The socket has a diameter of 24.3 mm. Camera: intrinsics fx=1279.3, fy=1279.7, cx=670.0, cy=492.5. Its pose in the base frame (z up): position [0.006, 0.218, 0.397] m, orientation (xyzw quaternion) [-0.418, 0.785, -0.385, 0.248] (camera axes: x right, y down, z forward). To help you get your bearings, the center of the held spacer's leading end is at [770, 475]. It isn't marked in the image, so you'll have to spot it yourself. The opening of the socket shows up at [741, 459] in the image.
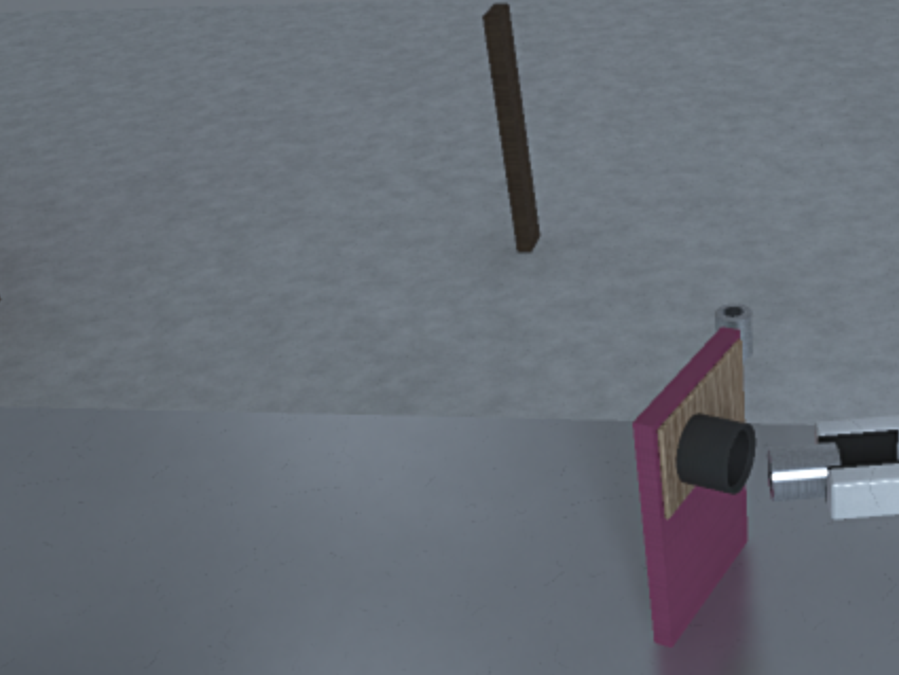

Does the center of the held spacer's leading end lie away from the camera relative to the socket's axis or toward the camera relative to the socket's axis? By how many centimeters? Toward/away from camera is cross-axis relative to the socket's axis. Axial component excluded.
Hard to tell from this view: probably between 0.1 cm away and 1.2 cm away. A closer look or another angle would help.
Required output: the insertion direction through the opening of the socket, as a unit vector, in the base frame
[0.85, 0.52, 0.00]
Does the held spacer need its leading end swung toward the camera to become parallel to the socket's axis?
No
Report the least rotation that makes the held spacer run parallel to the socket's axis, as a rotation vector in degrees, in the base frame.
[0, 0, -30]
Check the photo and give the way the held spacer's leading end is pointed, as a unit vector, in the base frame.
[0.48, 0.88, 0.00]
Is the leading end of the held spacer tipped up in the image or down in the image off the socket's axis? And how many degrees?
Down, 17°
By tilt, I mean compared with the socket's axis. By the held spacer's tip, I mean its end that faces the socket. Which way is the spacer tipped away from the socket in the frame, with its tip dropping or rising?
dropping
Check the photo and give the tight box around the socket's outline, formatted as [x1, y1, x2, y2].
[729, 431, 752, 487]
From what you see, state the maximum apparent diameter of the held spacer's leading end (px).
54 px
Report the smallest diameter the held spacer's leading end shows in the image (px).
5 px
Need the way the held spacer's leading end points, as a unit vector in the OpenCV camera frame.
[-1.00, 0.08, 0.00]
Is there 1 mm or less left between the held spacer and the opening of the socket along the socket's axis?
No
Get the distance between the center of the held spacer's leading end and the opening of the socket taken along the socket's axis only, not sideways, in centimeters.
1.2 cm
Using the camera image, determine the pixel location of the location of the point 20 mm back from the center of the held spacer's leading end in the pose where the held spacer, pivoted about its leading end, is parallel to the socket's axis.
[814, 484]
